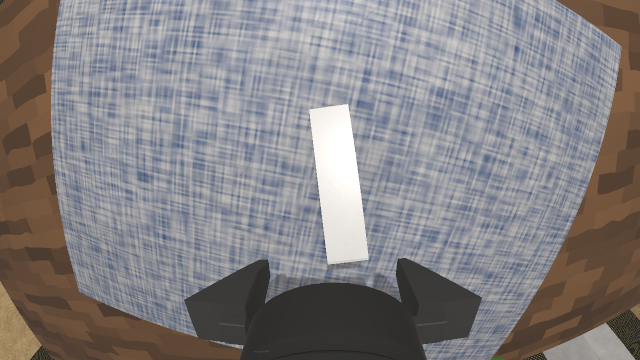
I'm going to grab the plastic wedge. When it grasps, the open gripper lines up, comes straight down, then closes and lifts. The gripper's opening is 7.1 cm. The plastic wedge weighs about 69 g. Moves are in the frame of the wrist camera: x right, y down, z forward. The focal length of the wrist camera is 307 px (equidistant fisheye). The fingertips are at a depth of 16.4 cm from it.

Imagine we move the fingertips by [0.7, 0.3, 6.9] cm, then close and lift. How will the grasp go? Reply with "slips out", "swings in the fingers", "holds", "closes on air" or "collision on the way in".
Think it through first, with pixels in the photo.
Open fingertips: [292, 246] and [384, 245]
Their height above the table: 2.3 cm
Way in: clear.
The fingers overlap it by 2.7 cm from their tips.
Width at the pads: 2.8 cm
Once gripped, the pads press on it head-on.
Weight: about 69 g
Center of mass: [340, 197], 3.5 cm horizontally from the middle of where it's gripped
The pads can hold that.
Answer: holds

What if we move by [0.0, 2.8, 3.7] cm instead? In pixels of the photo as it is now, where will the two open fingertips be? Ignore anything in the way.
[279, 290] and [381, 290]

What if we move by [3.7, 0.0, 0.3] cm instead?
[335, 266] and [454, 261]

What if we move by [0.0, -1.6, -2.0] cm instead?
[261, 246] and [407, 245]

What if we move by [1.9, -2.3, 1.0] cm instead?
[304, 224] and [424, 222]
